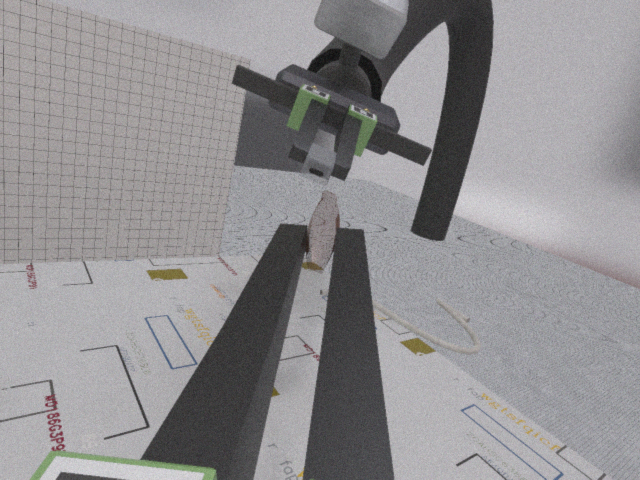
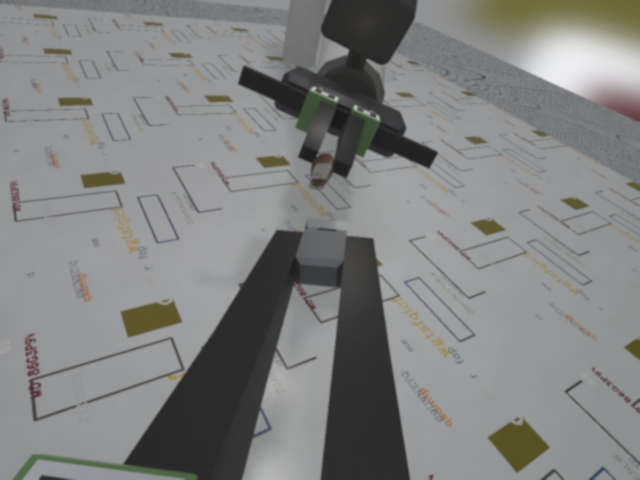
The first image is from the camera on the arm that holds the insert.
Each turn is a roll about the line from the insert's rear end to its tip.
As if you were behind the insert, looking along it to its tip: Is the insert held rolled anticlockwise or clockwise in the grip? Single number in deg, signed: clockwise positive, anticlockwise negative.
21

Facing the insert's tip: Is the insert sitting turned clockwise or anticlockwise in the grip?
Anticlockwise

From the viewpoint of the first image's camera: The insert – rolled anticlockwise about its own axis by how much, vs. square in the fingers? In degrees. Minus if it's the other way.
-21
